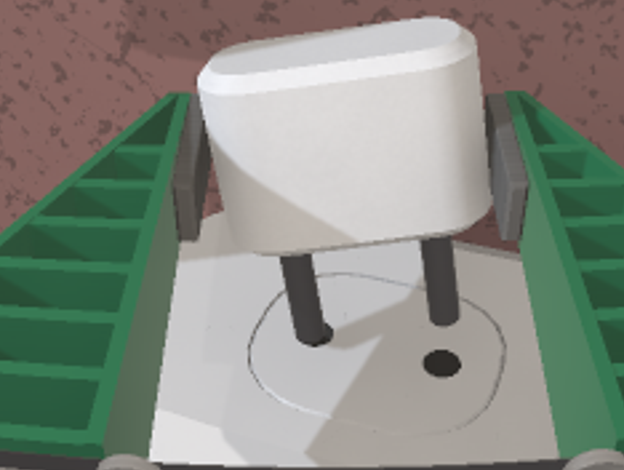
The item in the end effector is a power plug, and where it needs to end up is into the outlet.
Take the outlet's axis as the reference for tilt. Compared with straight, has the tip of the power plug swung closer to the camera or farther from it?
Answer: closer
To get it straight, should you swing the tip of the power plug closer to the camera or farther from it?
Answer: farther
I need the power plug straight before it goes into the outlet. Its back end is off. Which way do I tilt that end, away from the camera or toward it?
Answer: Toward the camera.
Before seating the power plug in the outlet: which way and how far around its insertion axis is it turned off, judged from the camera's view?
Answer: counterclockwise 19°
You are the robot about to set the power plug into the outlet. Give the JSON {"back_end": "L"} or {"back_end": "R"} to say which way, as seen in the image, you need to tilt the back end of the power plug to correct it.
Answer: {"back_end": "R"}
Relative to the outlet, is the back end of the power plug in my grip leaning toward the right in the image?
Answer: No
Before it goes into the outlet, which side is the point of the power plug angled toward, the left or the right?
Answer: It's angled toward the right.
